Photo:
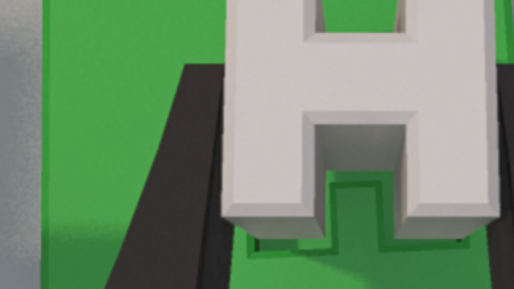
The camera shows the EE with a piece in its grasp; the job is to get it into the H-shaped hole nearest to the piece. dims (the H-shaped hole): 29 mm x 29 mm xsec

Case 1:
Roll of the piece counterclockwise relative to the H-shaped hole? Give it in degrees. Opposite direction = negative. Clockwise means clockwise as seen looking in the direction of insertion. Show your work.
Across its leading end, its midline runs from [269, 137] to [449, 137]
Matched to the H-shaped hole, that would run from [269, 142] to [449, 133]
So it's rolled about 3° clockwise
=> -3
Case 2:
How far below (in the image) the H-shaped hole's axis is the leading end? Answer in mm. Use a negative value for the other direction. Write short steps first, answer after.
Leading end at [359, 137], H-shaped hole at [353, 141]
Gap along the axis ≈ 5.5 mm
Pushed straight in, it lands at [359, 142]
Its miss has a component of 0.6 px down in the image
Scale that way ≈ 7.13 px/mm
Offset = 0.6 / 7.13 = 0.1 mm
=> 0.1
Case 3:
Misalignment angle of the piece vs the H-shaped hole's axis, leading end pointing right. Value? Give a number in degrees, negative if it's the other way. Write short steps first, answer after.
Leading end at [359, 137]
50 mm back along its center line: [360, 86]
If it were straight, that would be at [360, 86]
The difference has a component of 0.0 px left
At about 9.58 px/mm, that's 0.0 / 9.58 = 0.0 mm
Its upper end leans asin(0.0 / 50) = 0° that way
=> 0
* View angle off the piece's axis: 6 deg
